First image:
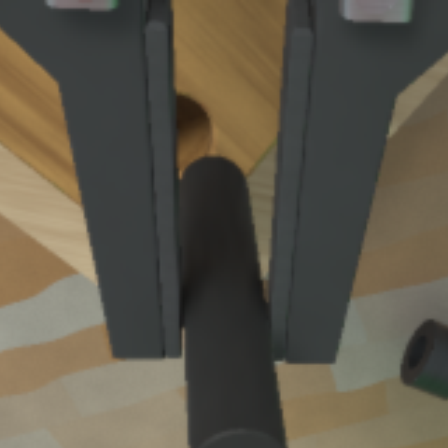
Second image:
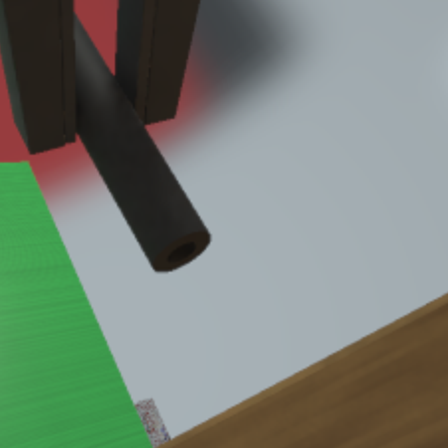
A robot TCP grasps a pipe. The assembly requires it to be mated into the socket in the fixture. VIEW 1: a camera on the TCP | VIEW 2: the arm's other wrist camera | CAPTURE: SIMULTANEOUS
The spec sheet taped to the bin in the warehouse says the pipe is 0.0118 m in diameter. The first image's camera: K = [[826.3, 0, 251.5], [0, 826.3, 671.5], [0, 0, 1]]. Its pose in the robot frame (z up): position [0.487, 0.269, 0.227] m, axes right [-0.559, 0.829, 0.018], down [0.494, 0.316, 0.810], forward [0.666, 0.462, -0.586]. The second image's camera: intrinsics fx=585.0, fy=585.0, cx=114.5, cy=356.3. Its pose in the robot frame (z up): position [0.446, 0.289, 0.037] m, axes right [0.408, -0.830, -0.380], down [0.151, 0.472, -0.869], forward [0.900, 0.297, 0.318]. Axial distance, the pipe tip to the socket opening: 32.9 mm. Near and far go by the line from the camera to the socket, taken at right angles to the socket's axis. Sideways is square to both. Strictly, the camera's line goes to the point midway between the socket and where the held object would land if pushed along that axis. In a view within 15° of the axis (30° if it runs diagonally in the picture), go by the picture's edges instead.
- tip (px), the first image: (213, 193)
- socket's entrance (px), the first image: (177, 136)
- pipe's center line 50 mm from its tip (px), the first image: (230, 374)
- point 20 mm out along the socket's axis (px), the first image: (173, 184)
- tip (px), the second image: (181, 252)
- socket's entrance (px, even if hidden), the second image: (295, 411)
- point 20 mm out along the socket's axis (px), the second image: (242, 312)
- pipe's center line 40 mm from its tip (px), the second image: (88, 92)
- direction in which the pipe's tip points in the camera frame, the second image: [0.43, 0.85, -0.30]
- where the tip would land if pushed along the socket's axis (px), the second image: (267, 419)
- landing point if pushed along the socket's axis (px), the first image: (214, 111)

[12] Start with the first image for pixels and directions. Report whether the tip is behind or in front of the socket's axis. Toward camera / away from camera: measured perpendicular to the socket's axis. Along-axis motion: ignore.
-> in front

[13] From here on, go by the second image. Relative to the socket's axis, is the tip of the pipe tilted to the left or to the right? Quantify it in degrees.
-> right, 3°
